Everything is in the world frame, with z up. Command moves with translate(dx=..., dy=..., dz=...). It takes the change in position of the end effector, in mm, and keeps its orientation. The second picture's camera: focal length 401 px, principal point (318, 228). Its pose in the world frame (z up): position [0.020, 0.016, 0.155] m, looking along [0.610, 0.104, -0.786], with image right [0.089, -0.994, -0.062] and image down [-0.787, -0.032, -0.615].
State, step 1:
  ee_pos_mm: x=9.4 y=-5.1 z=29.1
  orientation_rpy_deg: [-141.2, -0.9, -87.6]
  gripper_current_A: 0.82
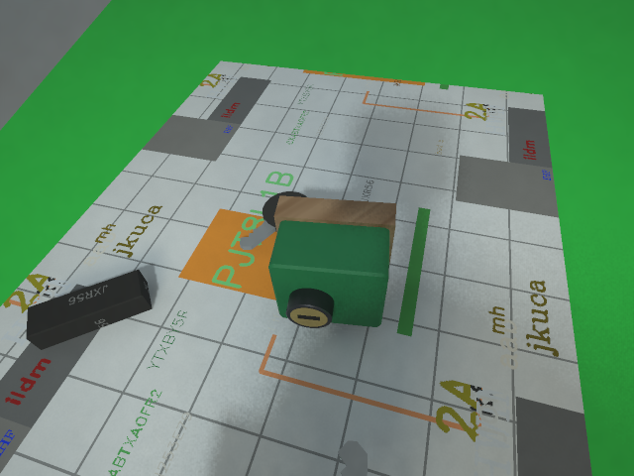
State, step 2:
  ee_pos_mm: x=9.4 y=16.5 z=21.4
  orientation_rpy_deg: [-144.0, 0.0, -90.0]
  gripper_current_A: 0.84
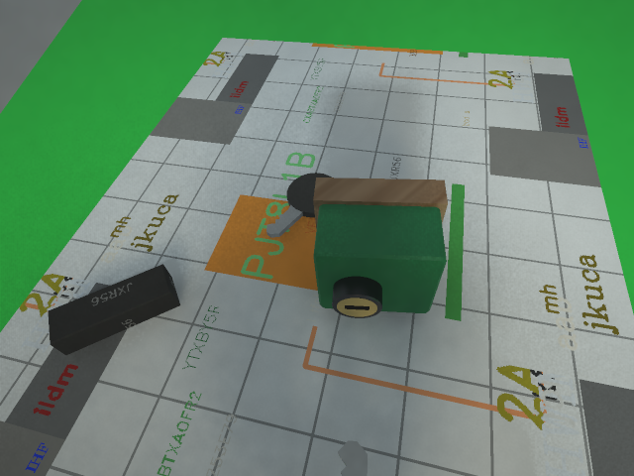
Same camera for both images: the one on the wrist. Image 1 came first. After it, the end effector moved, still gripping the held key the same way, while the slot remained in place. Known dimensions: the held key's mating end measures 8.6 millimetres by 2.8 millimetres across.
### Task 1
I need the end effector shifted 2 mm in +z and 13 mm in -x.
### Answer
translate(dx=-13.0, dy=0.0, dz=2.0)
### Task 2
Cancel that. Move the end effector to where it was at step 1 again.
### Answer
translate(dx=0.0, dy=-21.6, dz=7.7)
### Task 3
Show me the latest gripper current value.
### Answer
0.84 A
